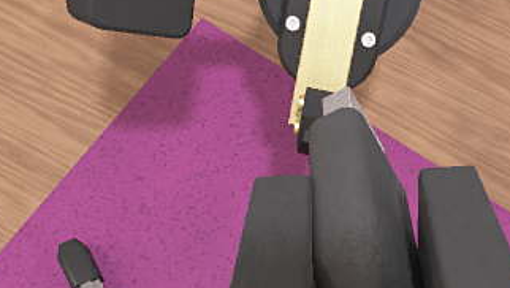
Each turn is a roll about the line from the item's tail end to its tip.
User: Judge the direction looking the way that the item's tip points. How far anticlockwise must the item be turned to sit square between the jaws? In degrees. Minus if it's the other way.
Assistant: -25
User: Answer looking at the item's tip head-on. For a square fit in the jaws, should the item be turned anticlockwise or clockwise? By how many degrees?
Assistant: Anticlockwise, 25°
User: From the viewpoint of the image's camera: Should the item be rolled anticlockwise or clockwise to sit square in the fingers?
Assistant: Clockwise
